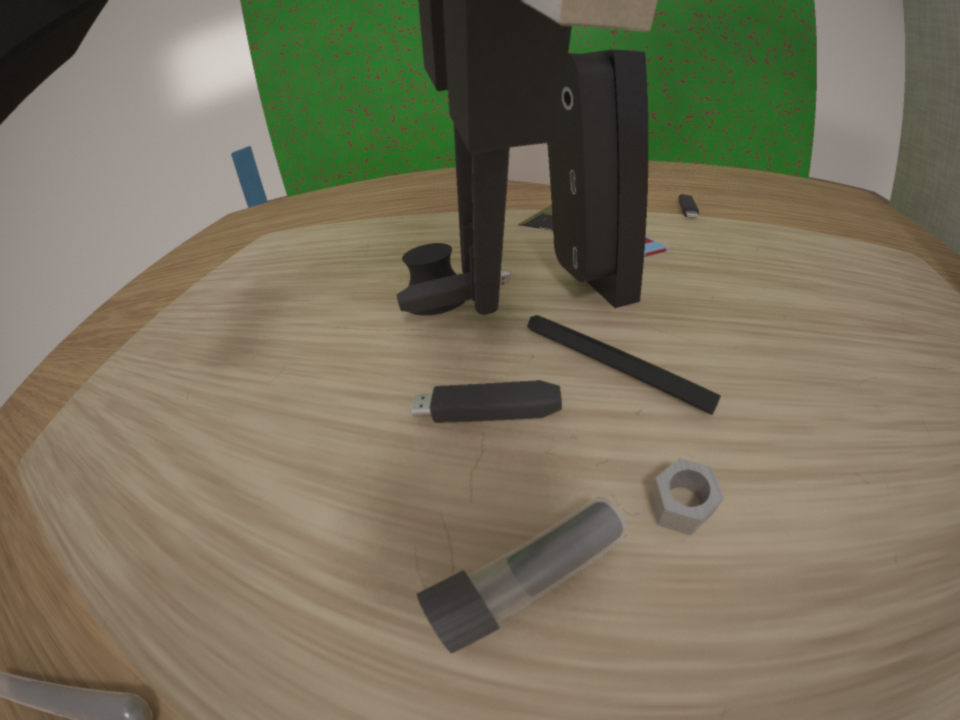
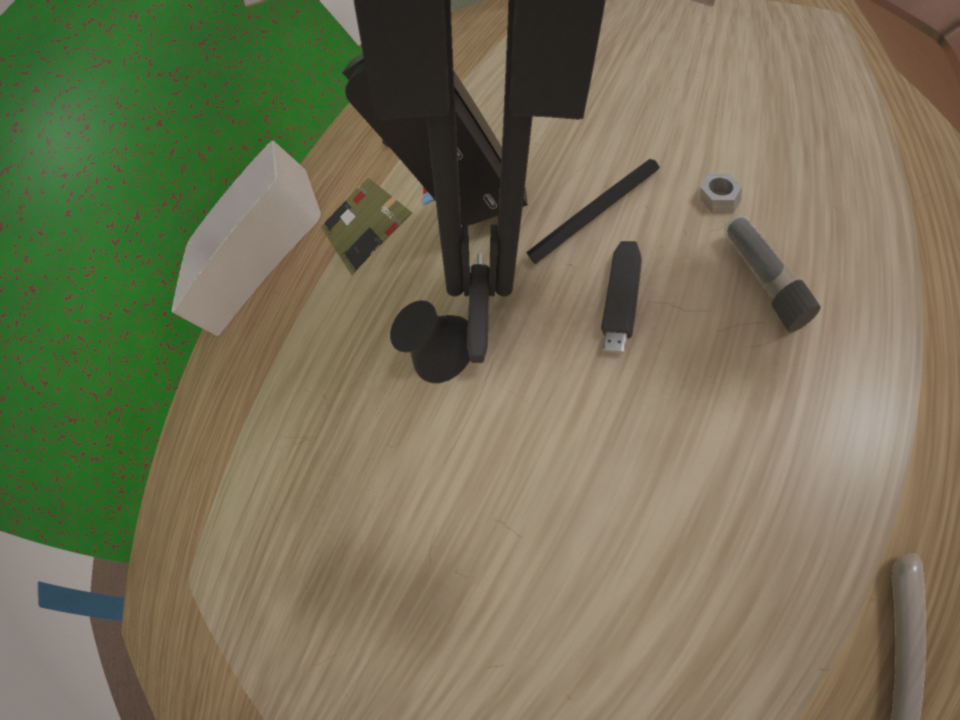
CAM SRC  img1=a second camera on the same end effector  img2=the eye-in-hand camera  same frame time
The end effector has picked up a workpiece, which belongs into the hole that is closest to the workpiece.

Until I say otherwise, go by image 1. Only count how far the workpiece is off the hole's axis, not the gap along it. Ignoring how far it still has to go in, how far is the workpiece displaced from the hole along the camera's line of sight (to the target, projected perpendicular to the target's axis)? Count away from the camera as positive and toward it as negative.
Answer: +10.5 mm
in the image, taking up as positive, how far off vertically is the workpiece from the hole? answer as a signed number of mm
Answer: -1.8 mm
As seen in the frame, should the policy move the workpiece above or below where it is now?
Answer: Above
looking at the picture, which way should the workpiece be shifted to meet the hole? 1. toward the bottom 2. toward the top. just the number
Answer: 2
